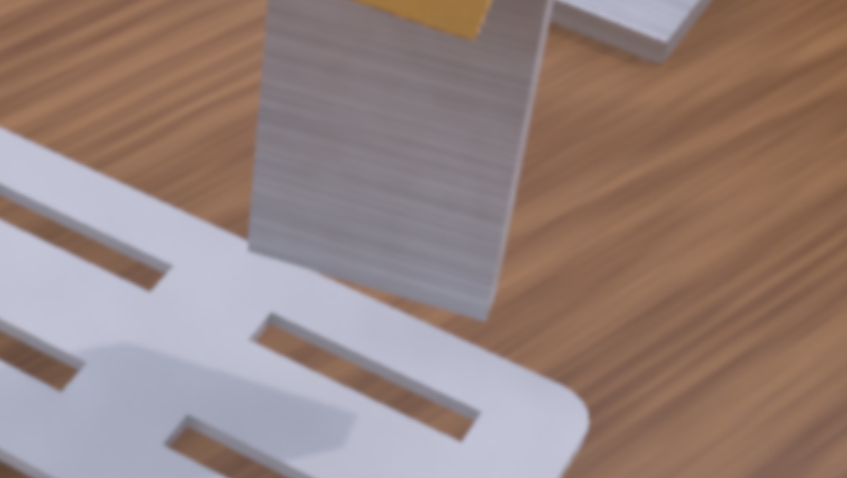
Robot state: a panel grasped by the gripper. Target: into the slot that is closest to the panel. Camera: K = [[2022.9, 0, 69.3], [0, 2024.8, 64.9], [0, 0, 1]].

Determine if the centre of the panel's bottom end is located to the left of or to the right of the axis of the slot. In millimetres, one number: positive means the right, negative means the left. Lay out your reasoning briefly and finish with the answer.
Tip at (370, 271), slot at (363, 375)
Gap along the axis ≈ 17.6 mm
Pushed straight in, it lands at (357, 366)
Its miss has a component of 6.7 px to the left
Scale that way ≈ 7.78 px/mm
Offset = 6.7 / 7.78 = 0.9 mm
Final answer: -0.9
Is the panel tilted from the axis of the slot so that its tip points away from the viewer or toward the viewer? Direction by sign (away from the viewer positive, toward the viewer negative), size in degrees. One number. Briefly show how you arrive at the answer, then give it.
If it were straight, the panel would be seen about 45° from end-on
It's seen about 45° from end-on
Its back end leans 45 - 45 = 0°
Final answer: 0
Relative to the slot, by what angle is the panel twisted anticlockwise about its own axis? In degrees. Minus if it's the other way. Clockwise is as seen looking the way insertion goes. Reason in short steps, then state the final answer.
Across its tip, its midline runs from (254, 237) to (490, 306)
Matched to the slot, that would run from (264, 223) to (482, 322)
So it's rolled about 11° anticlockwise
Final answer: 11
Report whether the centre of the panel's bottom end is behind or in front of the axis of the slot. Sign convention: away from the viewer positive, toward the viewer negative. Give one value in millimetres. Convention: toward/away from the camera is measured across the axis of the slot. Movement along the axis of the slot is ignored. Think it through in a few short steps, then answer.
Tip at (370, 271), slot at (363, 375)
Gap along the axis ≈ 17.6 mm
Pushed straight in, it lands at (357, 366)
Its miss has a component of 7.3 px away from the viewer
Scale that way ≈ 5.73 px/mm
Offset = 7.3 / 5.73 = 1.3 mm
Final answer: 1.3
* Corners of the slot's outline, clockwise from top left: (270, 311), (482, 411), (461, 442), (248, 339)
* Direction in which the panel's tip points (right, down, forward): [0.00, 0.77, 0.64]
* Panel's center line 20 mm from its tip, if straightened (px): (386, 152)
